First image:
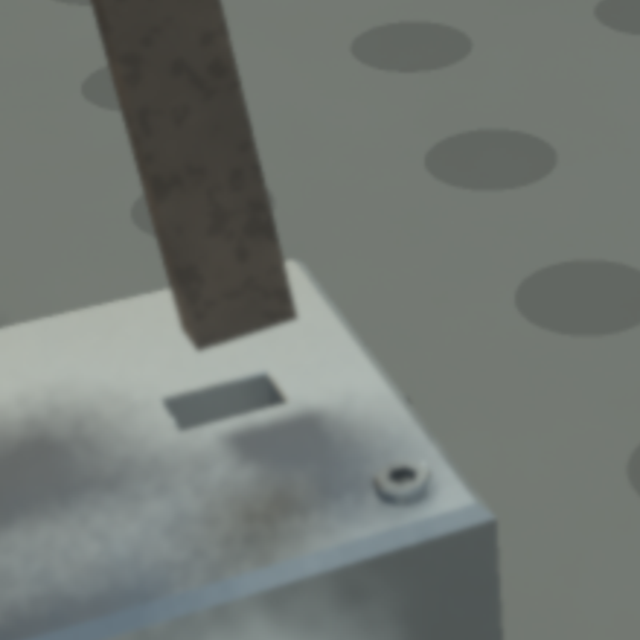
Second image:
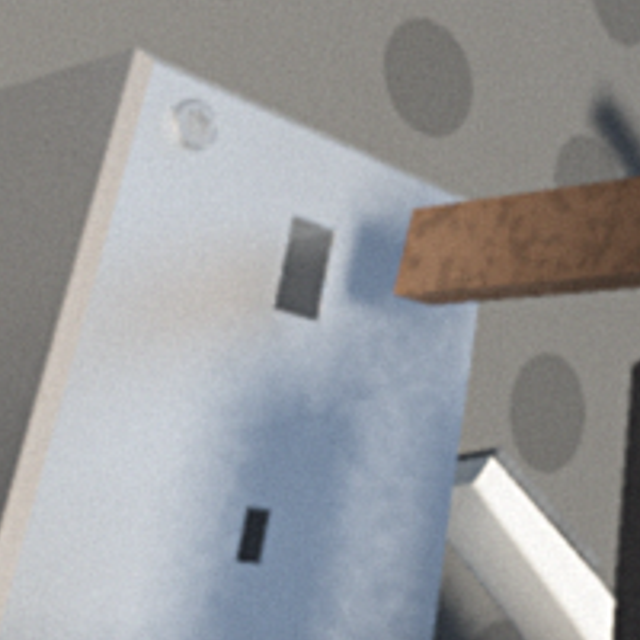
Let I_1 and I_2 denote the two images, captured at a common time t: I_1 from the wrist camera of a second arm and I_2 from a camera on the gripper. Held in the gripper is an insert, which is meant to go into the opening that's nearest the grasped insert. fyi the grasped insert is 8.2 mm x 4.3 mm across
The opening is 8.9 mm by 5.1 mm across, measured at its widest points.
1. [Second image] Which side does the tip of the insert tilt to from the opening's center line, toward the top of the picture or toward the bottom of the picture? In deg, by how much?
Up, 3°

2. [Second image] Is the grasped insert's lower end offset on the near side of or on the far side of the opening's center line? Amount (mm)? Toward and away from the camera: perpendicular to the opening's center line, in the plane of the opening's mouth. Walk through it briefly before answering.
The second image: tip at [421, 257], opening at [306, 268]
The first image: tip at [240, 324], opening at [224, 400]
Let g be the gap along the axis, d the offset away from the second image's camera, and s the offset downward in the second image
s ≈ 0.9 mm
In the second image it looks 9.8 mm out along the axis: 0.67 g + 0.74 d = 9.8
In the first image it looks 5.9 mm out along the axis: 0.83 g - 0.44 d - 0.34 s = 5.9
Solving: g = 9.8 mm, d = 4.4 mm
Final answer: Far side, 4.4 mm

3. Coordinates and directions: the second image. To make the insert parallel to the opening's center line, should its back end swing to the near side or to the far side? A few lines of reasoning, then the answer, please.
If it were straight, the insert would be seen about 46° from end-on
It's seen about 40° from end-on
Its back end leans 46 - 40 = 6° to the near side, so its tip points to the far side
Final answer: Far side

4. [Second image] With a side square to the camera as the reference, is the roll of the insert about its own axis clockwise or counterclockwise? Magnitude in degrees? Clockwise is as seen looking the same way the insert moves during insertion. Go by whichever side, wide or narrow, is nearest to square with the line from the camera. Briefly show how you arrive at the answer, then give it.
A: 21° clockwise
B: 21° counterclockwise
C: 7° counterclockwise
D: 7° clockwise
Across its tip, its midline runs from [411, 300] to [430, 215]
Square to the camera, that would run from [424, 301] to [418, 213]
So it's rolled about 21° clockwise
Final answer: A

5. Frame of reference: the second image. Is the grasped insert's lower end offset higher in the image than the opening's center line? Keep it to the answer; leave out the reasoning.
No

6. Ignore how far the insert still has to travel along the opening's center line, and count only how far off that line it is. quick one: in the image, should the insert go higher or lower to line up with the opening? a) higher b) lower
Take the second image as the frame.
a

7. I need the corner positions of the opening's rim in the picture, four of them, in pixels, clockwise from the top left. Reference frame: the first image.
[162, 399], [267, 371], [287, 401], [180, 429]

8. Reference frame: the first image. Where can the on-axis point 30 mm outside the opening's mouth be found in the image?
[180, 75]

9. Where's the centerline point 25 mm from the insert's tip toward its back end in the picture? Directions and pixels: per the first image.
[164, 34]

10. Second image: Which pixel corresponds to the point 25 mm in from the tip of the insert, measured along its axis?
[624, 234]

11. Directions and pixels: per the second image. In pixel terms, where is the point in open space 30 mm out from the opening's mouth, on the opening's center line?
[564, 220]

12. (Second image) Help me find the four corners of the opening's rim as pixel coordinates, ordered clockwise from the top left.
[294, 214], [336, 230], [318, 321], [275, 308]

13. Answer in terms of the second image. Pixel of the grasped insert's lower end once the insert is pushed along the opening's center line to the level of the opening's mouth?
[344, 271]

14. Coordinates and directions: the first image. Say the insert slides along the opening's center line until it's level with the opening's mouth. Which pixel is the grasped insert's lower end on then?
[253, 423]
